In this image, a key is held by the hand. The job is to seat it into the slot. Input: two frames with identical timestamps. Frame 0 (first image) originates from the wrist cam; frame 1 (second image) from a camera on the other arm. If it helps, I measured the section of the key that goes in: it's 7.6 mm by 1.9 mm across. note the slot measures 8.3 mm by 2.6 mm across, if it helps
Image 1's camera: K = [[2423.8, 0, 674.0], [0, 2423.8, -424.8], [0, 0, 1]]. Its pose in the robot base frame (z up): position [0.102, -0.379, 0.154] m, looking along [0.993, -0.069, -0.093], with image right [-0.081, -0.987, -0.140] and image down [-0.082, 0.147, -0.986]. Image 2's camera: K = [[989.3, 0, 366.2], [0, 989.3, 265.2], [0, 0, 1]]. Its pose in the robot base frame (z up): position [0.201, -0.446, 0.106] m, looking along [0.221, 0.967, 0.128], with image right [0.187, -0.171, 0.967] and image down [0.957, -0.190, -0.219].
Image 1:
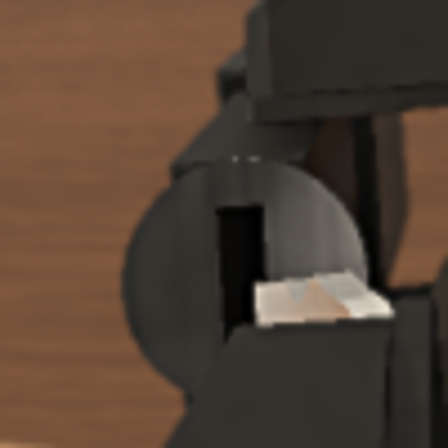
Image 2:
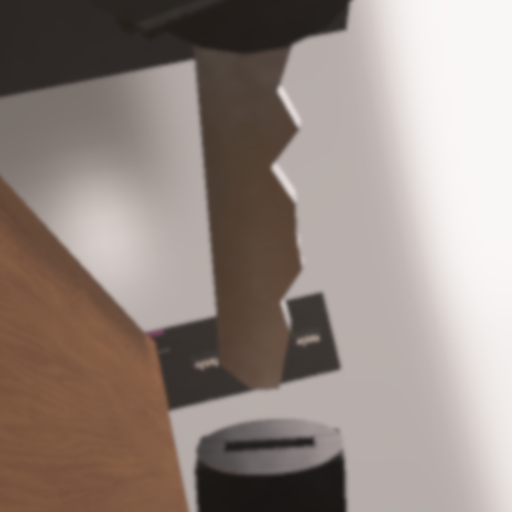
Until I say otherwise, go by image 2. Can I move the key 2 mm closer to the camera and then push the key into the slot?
No. That move goes the wrong way. Swing the key's rear end 20.0° farther from the camera, pivoting on its tip. Move the key 2 mm farther from the camera. Then push it straight in.
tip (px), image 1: (273, 304)
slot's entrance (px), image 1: (244, 281)
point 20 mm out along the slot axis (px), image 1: (193, 369)
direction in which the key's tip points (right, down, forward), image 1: [-0.39, 0.10, 0.91]
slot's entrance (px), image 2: (270, 444)
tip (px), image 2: (266, 383)
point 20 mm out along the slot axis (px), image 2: (259, 230)
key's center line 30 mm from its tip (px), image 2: (247, 56)
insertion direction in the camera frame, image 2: [0.03, 0.98, 0.20]
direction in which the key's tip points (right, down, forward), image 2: [-0.01, 0.85, 0.52]
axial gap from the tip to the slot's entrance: 7 mm
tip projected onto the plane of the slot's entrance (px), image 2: (269, 454)
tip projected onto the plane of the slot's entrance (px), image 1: (286, 278)
